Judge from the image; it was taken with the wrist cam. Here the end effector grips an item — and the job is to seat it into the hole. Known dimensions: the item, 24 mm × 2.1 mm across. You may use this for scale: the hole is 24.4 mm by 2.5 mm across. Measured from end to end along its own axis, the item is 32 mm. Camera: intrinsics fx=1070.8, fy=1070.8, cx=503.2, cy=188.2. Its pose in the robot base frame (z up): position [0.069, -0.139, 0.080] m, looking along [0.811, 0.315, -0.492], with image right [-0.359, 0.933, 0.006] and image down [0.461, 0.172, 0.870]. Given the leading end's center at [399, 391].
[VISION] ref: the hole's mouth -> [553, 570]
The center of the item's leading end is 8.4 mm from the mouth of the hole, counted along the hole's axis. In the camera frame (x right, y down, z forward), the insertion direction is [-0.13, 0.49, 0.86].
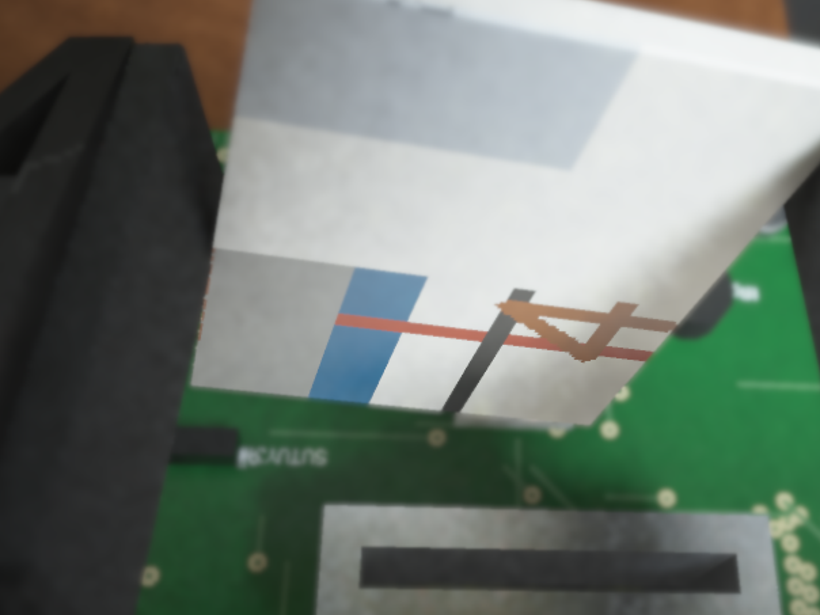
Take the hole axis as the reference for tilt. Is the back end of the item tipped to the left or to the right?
right
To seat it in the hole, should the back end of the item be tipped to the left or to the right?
left
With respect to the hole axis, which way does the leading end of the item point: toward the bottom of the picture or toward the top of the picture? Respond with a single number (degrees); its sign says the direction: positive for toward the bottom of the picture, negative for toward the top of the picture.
+7
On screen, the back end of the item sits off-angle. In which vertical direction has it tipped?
Up
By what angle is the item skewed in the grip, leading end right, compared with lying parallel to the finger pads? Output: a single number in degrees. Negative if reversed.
-17
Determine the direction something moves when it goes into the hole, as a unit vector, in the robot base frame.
[0.97, 0.24, 0.00]
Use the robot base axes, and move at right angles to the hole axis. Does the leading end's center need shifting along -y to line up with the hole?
No
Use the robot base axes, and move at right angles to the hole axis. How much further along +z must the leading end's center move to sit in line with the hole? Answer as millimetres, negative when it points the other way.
+9
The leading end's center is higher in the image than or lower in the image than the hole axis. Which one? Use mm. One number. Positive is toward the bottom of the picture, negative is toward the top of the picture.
-9
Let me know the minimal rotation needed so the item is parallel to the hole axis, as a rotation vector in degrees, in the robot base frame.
[-2, 7, 10]
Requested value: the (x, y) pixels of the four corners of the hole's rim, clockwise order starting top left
[361, 546], [736, 553], [741, 594], [359, 588]
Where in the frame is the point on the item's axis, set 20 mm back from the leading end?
[496, 201]
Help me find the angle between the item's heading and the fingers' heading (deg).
87
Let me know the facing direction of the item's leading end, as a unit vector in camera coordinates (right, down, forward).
[-0.29, 0.58, 0.76]
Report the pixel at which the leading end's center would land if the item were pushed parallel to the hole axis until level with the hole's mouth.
[394, 432]
